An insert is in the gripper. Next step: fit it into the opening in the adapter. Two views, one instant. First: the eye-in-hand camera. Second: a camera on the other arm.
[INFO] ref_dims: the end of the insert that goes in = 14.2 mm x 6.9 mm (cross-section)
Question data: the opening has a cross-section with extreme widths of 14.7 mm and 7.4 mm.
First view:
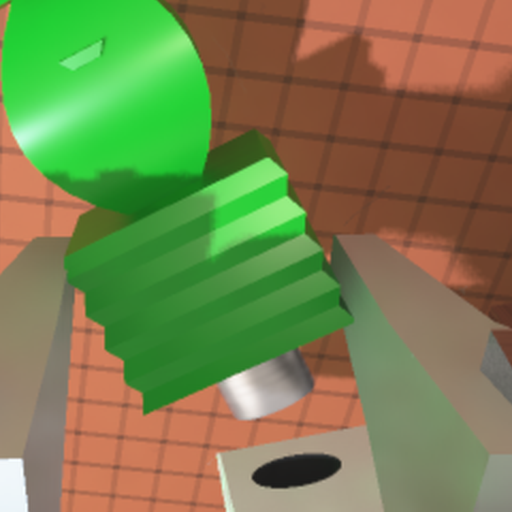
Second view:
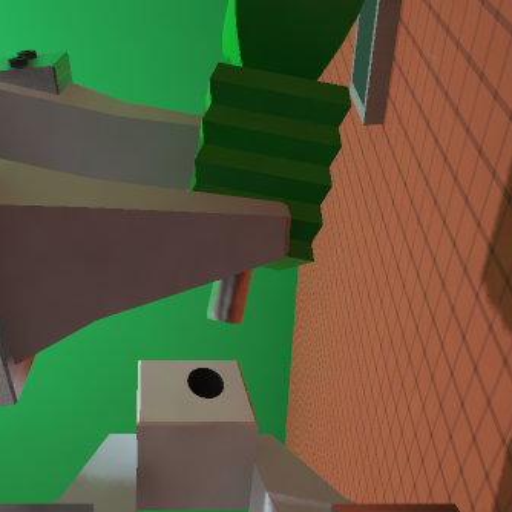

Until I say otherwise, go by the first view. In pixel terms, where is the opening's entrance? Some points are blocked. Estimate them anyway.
[296, 470]

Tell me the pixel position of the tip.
[275, 401]

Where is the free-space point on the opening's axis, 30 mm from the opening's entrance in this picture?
[279, 314]

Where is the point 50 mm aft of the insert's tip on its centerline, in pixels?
[127, 119]

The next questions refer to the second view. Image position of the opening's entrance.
[205, 382]

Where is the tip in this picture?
[223, 321]

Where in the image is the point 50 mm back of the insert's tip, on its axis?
[283, 32]

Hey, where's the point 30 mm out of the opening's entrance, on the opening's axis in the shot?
[214, 228]

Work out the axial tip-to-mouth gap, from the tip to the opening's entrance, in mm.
12 mm

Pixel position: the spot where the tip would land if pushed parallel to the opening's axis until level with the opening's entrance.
[219, 378]

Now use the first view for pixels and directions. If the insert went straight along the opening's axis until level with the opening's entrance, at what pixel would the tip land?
[282, 460]

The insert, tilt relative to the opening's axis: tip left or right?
right

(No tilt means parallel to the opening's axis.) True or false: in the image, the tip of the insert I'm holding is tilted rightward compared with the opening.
True

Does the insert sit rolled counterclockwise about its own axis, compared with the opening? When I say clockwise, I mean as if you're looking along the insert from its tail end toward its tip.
no

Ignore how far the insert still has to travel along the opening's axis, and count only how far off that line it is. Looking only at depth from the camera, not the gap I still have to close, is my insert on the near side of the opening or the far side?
It's on the far side.

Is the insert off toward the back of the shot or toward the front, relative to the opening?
Toward the back

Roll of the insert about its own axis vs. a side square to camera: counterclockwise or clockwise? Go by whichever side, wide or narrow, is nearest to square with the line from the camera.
clockwise

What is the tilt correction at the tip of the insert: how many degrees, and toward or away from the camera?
8° away from the camera

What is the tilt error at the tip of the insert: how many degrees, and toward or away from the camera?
8° toward the camera

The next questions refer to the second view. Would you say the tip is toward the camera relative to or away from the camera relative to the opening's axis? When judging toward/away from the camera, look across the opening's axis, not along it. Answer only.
away

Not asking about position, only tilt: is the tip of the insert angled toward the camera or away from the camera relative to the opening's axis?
toward

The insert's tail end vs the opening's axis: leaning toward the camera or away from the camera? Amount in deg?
away, 18°
